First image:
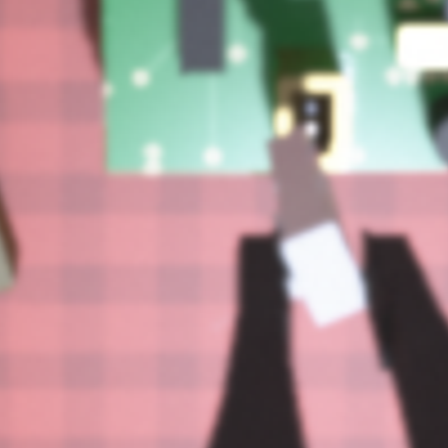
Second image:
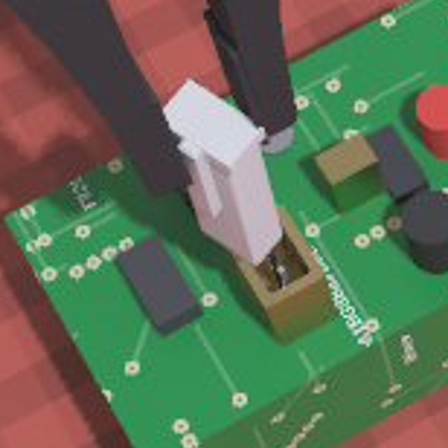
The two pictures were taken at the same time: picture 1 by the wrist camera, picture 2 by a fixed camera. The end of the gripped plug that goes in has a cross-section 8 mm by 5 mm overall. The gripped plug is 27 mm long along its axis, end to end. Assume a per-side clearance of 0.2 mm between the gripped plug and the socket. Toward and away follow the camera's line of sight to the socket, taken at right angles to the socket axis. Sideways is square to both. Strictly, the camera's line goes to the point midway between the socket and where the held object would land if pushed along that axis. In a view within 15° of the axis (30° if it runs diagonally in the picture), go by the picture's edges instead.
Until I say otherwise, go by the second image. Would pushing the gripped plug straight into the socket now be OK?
No. Swing the gripped plug's back end 2° left and 2° farther from the camera, pivoting on its tip. Twist it 24° clockwise, as seen from its back end. Shift the gripped plug 2.3 mm right and 1.0 mm farther from the camera. Then push it straight in.
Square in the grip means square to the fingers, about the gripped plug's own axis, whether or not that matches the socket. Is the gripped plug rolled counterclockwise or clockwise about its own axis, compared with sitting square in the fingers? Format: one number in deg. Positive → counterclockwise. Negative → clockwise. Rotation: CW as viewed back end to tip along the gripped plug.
24
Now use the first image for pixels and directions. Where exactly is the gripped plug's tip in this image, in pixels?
(297, 161)
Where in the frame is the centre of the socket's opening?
(312, 123)
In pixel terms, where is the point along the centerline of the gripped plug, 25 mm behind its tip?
(323, 263)
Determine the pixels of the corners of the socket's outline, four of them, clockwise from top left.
(289, 89), (335, 89), (334, 156), (289, 157)
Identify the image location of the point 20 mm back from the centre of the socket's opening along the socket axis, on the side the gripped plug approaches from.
(327, 188)
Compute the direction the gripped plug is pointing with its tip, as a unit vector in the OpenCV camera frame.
[-0.05, -0.31, 0.95]
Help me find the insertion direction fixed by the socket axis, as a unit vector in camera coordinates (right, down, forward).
[-0.02, -0.27, 0.96]
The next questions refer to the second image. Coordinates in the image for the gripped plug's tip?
(242, 232)
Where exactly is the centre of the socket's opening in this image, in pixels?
(273, 255)
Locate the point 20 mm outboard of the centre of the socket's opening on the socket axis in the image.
(244, 179)
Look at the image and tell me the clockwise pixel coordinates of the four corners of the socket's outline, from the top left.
(236, 239), (276, 217), (311, 272), (270, 294)
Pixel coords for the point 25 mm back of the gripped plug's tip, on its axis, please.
(212, 133)
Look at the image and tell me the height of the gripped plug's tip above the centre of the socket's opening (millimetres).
10.4 mm
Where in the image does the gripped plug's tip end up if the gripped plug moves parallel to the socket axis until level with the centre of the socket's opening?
(257, 270)
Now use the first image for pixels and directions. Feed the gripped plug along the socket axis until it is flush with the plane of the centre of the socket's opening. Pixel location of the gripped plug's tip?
(291, 128)
